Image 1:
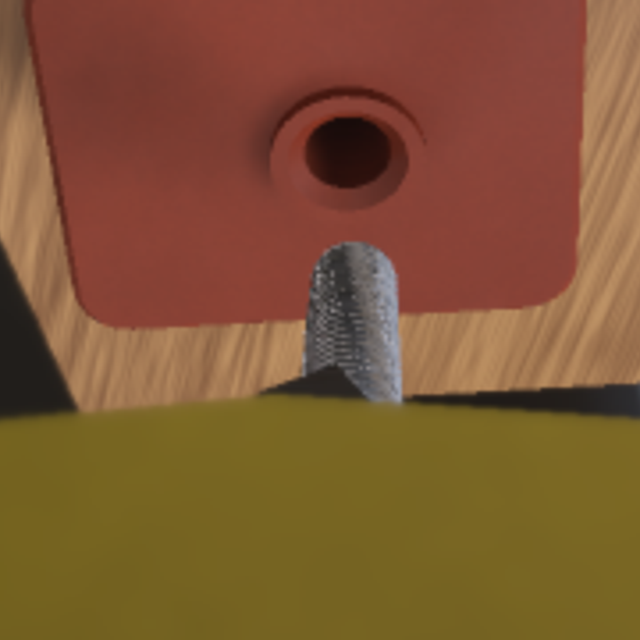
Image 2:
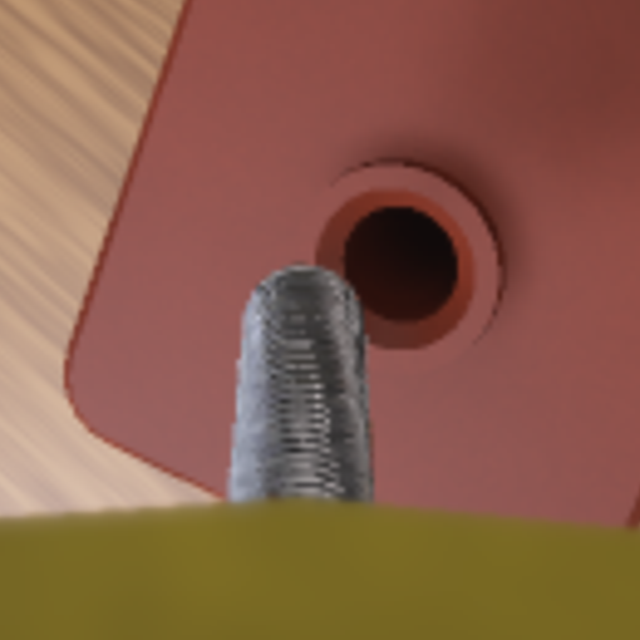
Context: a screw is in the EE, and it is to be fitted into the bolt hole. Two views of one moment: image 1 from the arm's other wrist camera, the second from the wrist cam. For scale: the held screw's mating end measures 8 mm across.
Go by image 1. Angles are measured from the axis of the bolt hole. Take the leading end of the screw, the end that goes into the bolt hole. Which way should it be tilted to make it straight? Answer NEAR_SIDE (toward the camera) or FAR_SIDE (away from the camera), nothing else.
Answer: NEAR_SIDE
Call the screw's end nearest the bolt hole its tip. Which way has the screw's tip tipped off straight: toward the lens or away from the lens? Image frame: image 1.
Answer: Away from the lens, by 18°.
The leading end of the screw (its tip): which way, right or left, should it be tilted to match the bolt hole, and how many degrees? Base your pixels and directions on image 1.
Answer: Left, 2°
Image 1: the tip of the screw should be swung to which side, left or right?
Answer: left
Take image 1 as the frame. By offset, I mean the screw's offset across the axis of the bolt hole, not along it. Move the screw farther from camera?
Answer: No
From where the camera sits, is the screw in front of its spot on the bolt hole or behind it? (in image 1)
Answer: behind
